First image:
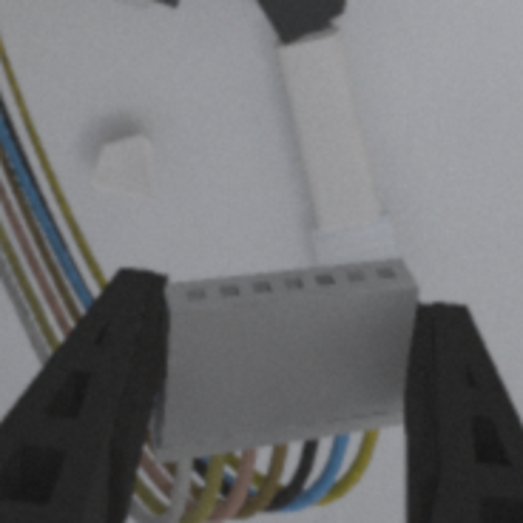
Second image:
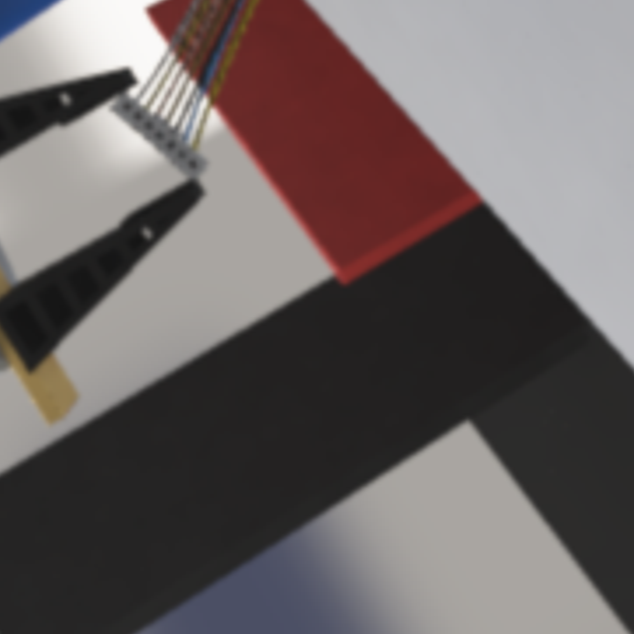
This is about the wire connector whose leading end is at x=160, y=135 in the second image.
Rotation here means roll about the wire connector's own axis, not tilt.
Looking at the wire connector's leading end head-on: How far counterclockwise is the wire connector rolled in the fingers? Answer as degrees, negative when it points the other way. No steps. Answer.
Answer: 18.1
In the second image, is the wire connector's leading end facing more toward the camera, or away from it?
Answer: toward
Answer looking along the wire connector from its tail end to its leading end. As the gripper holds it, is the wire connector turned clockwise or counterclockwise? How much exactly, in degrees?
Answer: clockwise, 18.1°
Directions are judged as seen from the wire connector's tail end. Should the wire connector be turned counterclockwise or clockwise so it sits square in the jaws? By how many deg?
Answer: counterclockwise, 18.1°
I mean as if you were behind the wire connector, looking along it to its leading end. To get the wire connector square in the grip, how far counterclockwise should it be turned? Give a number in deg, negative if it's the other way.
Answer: 18.1
